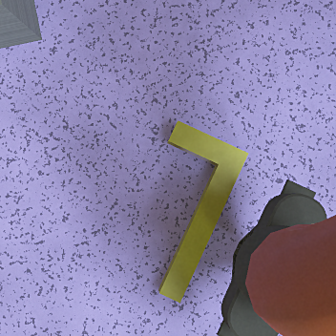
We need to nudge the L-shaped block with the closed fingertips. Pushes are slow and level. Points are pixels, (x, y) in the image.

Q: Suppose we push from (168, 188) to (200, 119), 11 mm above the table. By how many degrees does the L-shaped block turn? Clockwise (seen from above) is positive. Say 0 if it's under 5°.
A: 12
